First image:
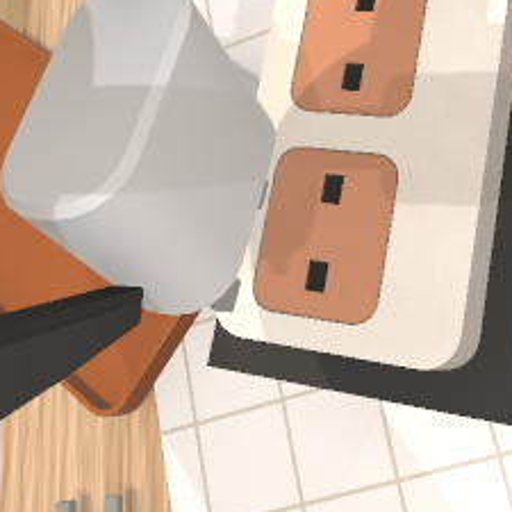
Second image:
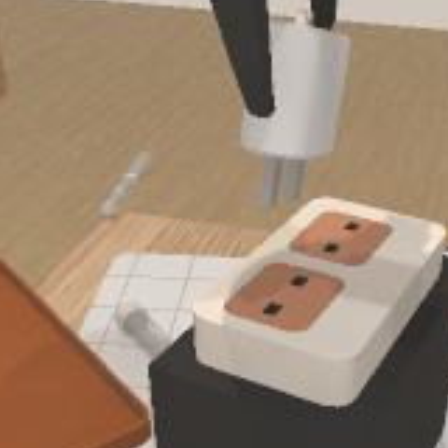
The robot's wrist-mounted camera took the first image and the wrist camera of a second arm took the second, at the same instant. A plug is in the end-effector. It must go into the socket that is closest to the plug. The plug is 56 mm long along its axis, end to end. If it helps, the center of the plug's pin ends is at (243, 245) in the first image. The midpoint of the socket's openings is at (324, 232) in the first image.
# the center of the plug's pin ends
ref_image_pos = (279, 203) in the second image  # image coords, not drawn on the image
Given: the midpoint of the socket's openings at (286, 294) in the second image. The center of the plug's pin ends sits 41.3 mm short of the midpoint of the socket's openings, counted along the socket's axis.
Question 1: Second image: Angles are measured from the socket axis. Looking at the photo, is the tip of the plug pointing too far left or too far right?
It's pointing too far left.
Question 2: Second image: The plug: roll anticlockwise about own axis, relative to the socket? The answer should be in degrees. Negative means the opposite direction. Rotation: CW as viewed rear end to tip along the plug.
5
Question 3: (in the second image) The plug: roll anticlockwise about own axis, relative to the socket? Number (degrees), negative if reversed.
5
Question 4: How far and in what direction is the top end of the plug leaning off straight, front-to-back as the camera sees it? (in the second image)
15° away from the camera
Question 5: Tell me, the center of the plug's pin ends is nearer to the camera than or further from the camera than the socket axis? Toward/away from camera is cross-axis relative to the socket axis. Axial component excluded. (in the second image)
nearer
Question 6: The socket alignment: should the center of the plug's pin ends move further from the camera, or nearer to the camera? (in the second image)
further
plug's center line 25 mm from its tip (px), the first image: (188, 185)
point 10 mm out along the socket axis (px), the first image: (308, 225)
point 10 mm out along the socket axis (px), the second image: (286, 271)
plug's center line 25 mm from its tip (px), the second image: (290, 127)
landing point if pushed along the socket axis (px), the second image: (277, 306)
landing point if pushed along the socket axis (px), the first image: (322, 268)
